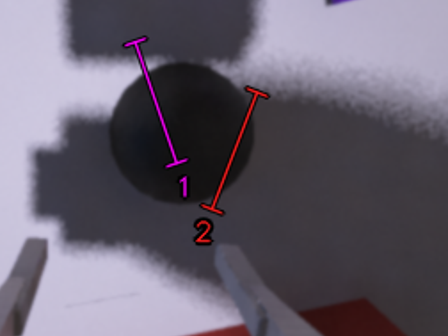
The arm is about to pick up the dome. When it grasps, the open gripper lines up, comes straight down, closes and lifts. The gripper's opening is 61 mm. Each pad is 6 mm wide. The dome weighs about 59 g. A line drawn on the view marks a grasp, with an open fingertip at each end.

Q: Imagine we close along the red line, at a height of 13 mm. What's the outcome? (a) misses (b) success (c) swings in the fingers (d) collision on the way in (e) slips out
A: e
